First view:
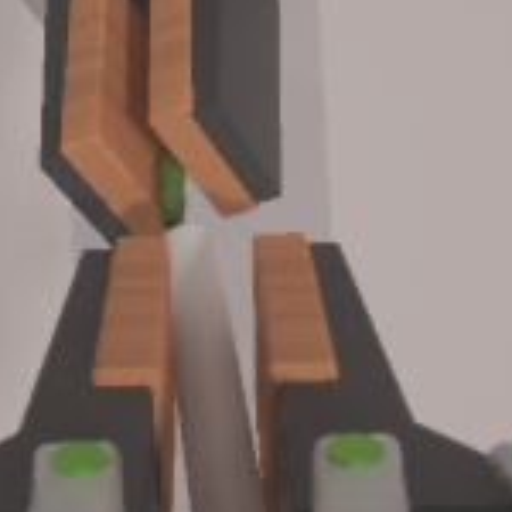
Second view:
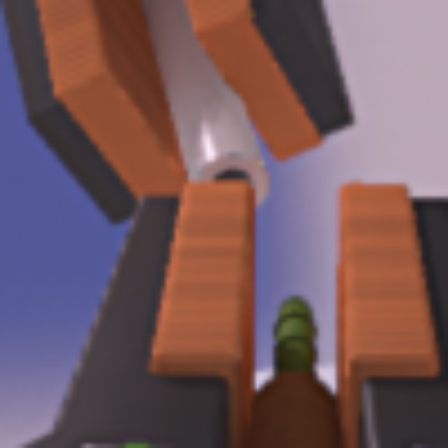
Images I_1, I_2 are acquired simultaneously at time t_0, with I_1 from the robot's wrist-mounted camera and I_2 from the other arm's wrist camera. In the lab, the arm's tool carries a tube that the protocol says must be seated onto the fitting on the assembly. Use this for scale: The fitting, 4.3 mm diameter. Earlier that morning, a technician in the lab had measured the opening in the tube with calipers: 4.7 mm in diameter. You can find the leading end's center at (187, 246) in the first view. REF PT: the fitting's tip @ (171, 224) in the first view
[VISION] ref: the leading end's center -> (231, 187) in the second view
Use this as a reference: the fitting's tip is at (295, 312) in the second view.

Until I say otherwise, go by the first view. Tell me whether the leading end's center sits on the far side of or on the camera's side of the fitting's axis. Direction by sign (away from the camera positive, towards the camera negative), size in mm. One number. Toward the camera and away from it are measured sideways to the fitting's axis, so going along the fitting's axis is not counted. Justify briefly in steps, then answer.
The first view: leading end at (187, 246), fitting at (171, 224)
The second view: leading end at (231, 187), fitting at (295, 312)
Let g be the gap along the axis, d the offset away from the first view's camera, and s the offset to the right in the first view
s ≈ 2.2 mm
In the first view it looks 3.0 mm out along the axis: 0.79 g + 0.61 d = 3.0
In the second view it looks 12.6 mm out along the axis: 0.41 g - 0.82 d - 0.41 s = 12.6
Solving: g = 11.9 mm, d = -10.5 mm
So: -10.5
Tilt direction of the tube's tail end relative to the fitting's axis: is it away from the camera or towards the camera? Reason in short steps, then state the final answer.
If it were straight, the tube would be seen about 53° from end-on
It's seen about 39° from end-on
Its tail end leans 53 - 39 = 14° towards the camera, so its leading end points away from the camera
So: towards
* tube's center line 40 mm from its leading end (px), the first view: (222, 476)
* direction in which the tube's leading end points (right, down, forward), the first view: [-0.11, -0.59, 0.80]
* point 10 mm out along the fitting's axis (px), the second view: (295, 271)
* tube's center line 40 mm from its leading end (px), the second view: (180, 20)
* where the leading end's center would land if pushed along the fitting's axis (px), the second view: (226, 231)
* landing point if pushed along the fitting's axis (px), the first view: (187, 177)
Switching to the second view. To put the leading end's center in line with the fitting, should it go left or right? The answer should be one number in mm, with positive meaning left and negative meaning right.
-7.1
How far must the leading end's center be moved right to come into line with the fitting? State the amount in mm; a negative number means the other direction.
7.1
